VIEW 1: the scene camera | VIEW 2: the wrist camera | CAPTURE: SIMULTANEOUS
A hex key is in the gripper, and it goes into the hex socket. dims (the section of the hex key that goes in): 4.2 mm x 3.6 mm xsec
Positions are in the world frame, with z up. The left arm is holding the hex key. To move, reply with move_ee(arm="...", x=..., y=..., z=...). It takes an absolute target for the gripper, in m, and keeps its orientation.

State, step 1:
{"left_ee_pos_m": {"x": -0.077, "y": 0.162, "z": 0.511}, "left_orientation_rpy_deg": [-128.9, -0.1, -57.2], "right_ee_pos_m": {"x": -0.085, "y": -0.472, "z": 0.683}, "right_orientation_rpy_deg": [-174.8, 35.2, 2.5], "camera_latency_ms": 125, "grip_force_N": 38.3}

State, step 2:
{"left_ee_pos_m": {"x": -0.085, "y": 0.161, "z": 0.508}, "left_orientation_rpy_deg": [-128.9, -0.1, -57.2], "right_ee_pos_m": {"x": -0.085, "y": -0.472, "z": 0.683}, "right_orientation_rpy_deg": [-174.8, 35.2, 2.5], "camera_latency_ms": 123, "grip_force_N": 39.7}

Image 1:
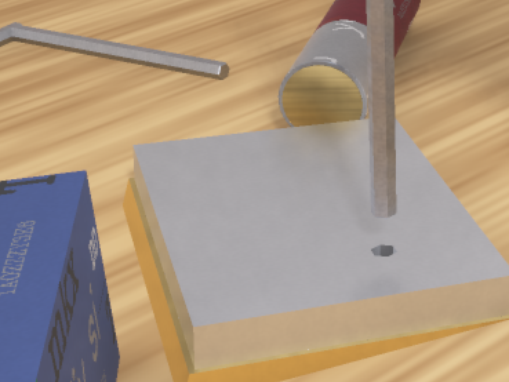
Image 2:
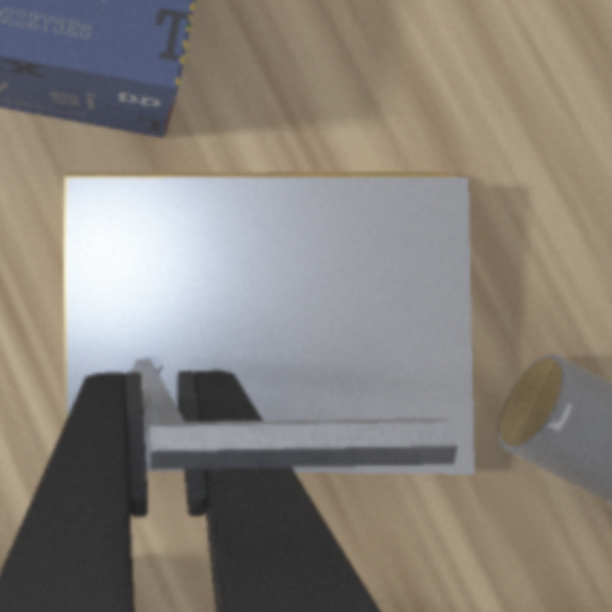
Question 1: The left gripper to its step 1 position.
move_ee(arm="left", x=-0.077, y=0.162, z=0.511)

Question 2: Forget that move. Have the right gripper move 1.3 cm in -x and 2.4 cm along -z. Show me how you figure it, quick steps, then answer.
Now at {"x": -0.085, "y": -0.472, "z": 0.683}
Move by {"x": -0.013, "y": 0.000, "z": -0.024}
x: -0.085 - 0.013 = -0.098
y: -0.472 + 0.000 = -0.472
z: 0.683 - 0.024 = 0.659
Answer: move_ee(arm="right", x=-0.098, y=-0.472, z=0.659)
